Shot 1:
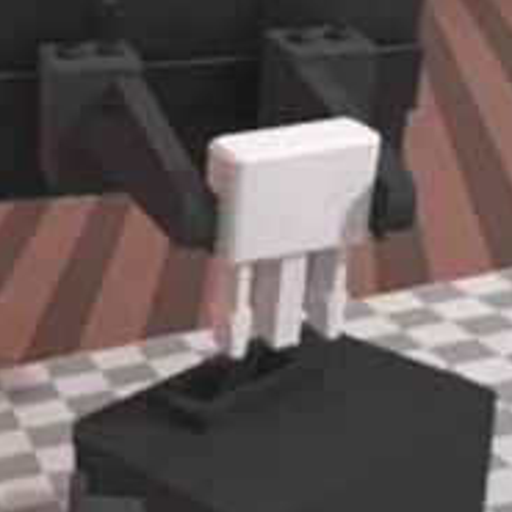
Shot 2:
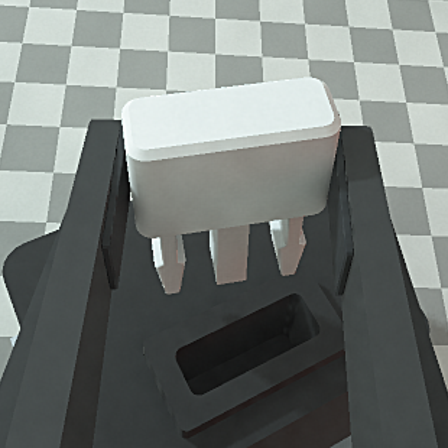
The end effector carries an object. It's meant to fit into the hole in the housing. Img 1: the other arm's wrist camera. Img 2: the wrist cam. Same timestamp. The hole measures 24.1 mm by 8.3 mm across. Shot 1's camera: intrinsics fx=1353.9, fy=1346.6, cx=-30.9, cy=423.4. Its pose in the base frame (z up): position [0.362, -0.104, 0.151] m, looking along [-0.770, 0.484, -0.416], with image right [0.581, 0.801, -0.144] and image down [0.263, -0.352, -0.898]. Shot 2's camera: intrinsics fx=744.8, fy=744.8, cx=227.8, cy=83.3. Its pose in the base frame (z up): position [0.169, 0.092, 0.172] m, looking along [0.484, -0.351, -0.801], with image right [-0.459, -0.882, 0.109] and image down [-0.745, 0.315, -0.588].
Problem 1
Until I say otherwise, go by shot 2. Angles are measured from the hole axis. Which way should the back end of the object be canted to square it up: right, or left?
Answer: It should be canted right.

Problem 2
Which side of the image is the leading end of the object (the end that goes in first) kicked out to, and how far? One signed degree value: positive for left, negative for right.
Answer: -4°

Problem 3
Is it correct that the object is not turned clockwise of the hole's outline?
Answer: No

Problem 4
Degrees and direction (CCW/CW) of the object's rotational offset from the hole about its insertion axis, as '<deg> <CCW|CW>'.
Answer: 18 CW

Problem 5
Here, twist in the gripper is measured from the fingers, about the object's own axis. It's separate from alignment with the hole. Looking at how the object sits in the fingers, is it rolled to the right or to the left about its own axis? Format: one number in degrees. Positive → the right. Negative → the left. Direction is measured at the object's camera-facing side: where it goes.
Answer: 12

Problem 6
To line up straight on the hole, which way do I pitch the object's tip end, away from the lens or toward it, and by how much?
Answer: Away from the lens, 2°

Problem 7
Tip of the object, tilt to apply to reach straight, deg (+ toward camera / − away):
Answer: -2°

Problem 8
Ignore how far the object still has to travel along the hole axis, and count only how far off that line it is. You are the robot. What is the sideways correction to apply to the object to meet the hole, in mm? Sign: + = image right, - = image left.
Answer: +5.8 mm

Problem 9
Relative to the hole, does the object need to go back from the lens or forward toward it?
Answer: Forward toward the lens, 7.7 mm.
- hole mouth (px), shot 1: [235, 373]
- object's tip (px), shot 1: [275, 338]
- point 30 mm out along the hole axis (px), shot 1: [236, 221]
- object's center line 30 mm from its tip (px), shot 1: [290, 177]
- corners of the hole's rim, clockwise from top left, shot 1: [172, 388], [264, 346], [297, 359], [205, 403]
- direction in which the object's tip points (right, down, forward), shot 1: [0.03, 0.85, 0.52]
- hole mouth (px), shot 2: [248, 341]
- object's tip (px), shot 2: [227, 263]
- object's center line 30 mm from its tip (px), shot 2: [230, 147]
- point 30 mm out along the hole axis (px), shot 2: [268, 255]
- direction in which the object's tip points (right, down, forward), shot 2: [-0.01, 0.69, 0.72]
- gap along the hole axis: 10.5 mm
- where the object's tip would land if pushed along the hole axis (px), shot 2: [223, 292]
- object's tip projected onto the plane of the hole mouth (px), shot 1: [274, 391]
